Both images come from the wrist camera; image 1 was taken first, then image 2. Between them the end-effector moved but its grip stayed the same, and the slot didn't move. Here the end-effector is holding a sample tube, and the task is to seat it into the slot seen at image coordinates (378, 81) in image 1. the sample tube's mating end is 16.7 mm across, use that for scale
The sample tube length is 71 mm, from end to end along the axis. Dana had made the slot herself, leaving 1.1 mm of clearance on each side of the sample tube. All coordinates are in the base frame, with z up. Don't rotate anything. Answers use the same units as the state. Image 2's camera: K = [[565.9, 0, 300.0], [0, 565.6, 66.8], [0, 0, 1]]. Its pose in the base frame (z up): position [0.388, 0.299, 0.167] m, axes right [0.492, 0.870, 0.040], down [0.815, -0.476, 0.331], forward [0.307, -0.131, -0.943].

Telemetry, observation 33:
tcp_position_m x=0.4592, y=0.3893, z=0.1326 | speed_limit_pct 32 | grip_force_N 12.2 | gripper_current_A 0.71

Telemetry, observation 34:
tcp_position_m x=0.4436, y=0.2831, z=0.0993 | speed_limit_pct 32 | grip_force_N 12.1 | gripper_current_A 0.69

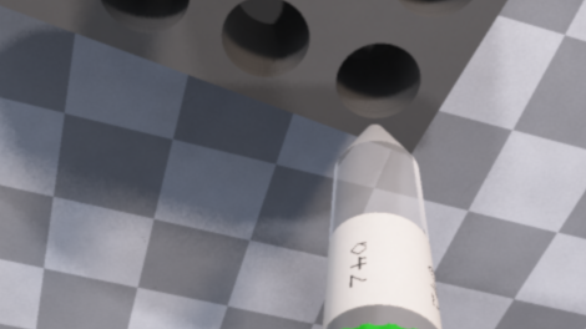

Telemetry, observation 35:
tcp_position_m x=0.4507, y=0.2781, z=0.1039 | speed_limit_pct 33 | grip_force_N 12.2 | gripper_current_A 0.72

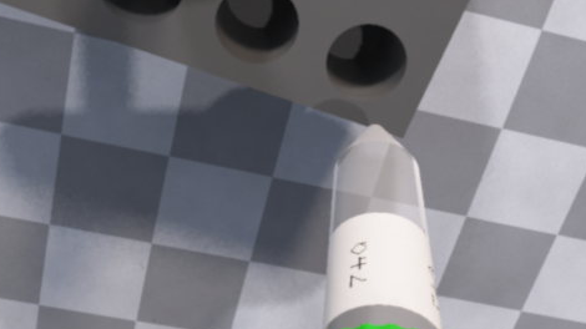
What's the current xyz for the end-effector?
x=0.4507, y=0.2781, z=0.1039

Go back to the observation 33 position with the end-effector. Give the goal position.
x=0.4592, y=0.3893, z=0.1326
